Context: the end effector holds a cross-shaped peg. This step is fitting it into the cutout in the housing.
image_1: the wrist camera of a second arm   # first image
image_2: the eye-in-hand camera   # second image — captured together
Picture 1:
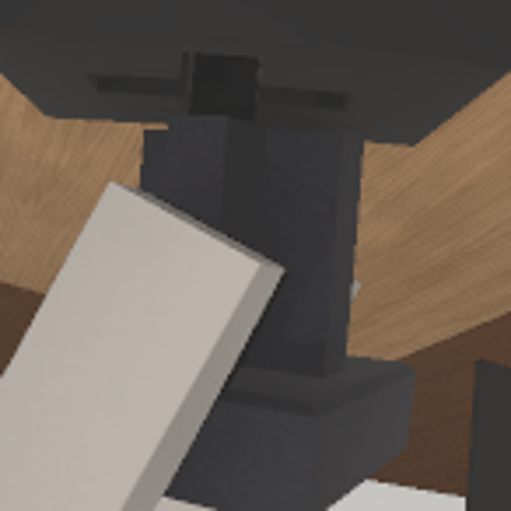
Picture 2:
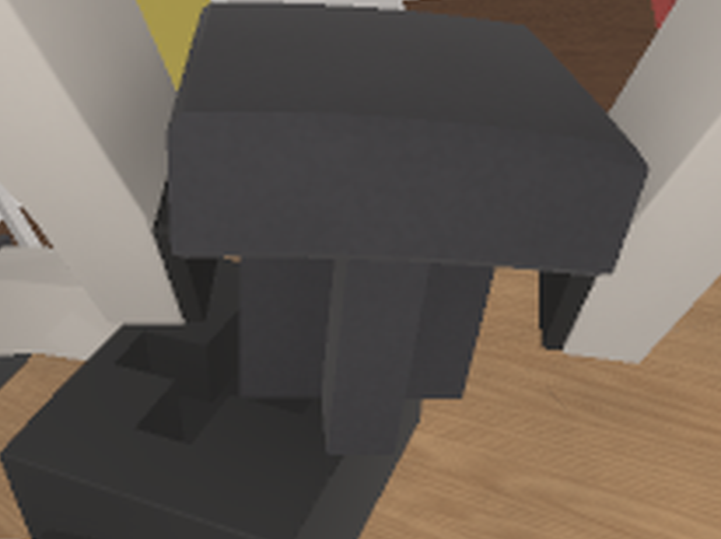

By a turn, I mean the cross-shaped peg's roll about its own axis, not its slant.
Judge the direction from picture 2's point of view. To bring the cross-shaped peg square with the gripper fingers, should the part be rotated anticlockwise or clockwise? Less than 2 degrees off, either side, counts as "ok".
Clockwise
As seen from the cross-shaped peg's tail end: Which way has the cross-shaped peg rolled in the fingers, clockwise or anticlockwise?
Anticlockwise
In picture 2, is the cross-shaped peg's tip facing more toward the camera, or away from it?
Away
